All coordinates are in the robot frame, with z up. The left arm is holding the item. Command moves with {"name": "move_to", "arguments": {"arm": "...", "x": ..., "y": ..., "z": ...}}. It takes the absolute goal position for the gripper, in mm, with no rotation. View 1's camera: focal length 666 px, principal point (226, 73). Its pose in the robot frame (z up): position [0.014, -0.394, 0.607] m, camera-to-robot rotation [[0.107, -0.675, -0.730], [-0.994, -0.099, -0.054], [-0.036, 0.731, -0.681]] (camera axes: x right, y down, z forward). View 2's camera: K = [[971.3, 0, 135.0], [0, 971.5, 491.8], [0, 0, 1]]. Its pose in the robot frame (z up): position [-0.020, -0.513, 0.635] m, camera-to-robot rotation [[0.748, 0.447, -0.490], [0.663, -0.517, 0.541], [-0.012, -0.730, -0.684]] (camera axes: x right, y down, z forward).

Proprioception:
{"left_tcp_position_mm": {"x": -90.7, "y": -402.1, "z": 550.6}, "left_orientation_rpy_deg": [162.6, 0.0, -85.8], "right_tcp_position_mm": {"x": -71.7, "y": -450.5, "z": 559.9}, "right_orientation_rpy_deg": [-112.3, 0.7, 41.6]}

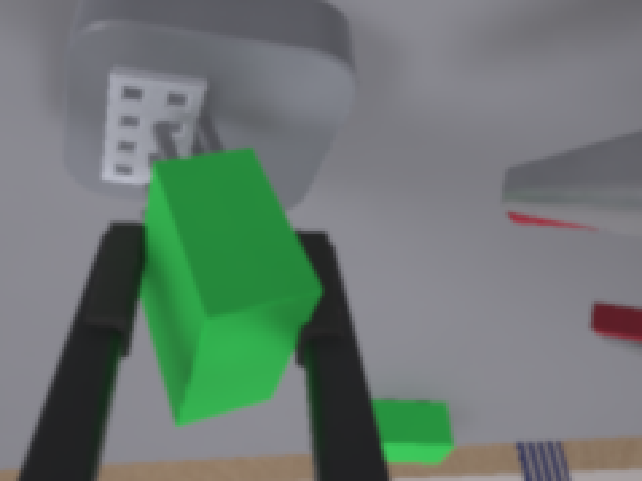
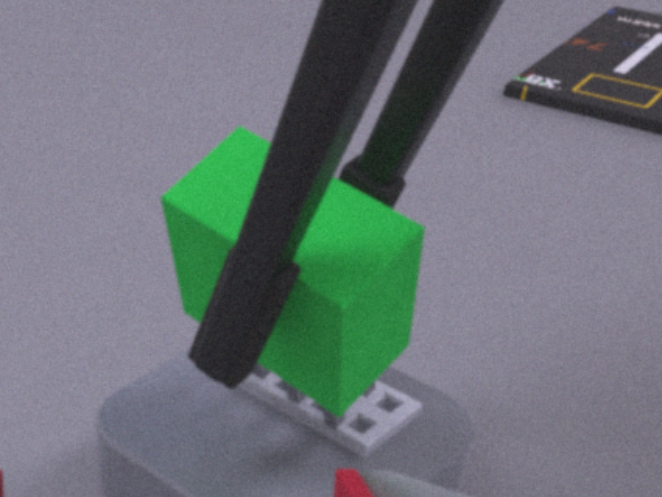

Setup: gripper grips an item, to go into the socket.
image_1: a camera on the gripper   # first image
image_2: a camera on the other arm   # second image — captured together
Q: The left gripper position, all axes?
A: {"x": -90.7, "y": -402.1, "z": 550.6}

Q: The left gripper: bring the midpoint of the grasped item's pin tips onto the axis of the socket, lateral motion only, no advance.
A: {"name": "move_to", "arguments": {"arm": "left", "x": -88.3, "y": -397.2, "z": 550.6}}
